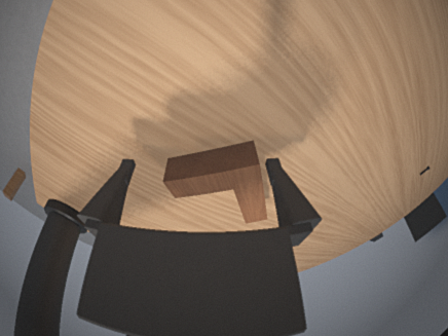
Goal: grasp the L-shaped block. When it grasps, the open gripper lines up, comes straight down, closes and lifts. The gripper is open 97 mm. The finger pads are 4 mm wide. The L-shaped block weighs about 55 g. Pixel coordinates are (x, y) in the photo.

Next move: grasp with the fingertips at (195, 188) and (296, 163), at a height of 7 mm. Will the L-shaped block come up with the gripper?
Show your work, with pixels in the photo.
Way in: clear.
The fingers overlap it by 19 mm from their tips.
Width at the pads: 23 mm
Once gripped, the pads press on it head-on.
Weight: about 55 g
Center of mass: (233, 184), 12 mm horizontally from the middle of where it's gripped
The pads can hold that.
Answer: Yes.
